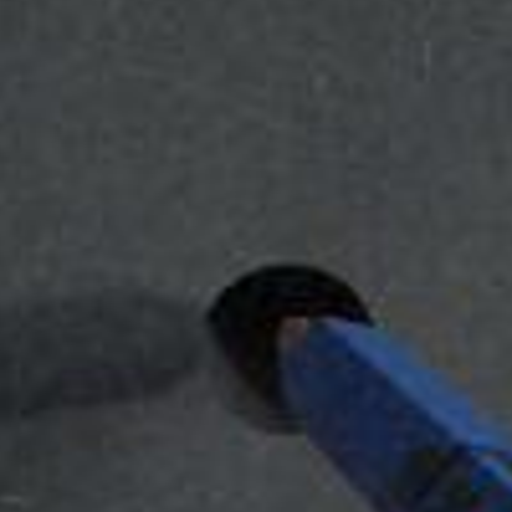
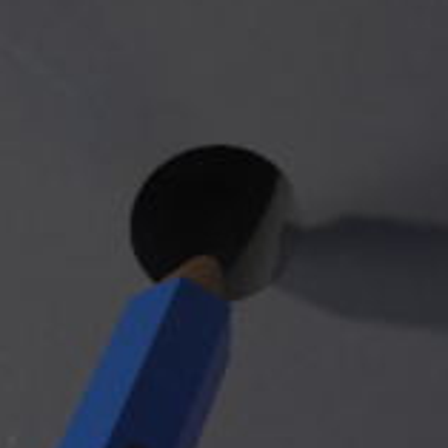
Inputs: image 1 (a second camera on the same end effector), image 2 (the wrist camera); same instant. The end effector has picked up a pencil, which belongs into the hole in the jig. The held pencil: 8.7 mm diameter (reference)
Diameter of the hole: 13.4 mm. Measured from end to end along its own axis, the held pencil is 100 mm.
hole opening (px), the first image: (288, 350)
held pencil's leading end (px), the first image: (282, 323)
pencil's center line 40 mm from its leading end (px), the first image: (439, 474)
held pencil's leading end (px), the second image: (212, 253)
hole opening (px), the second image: (215, 225)
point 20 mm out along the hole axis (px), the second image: (236, 329)
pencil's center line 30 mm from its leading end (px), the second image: (146, 407)
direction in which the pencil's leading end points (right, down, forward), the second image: [0.22, -0.42, 0.88]
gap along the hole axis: 0.2 mm
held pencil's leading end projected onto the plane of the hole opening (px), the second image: (212, 251)
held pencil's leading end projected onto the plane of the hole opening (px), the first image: (282, 322)

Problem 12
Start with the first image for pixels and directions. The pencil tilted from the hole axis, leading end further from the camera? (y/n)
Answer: yes

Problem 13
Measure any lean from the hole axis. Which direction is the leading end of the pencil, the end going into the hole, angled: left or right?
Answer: left

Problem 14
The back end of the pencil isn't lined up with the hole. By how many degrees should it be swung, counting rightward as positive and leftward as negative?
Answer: -12.9°

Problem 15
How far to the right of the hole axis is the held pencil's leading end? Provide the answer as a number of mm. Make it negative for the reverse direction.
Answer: -0.3

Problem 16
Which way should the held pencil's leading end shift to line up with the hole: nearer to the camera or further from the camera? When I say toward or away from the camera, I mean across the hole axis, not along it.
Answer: further

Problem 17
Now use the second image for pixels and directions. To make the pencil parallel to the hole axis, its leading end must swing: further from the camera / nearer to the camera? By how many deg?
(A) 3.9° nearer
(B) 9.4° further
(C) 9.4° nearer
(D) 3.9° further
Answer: A

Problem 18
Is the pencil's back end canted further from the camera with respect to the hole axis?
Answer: no
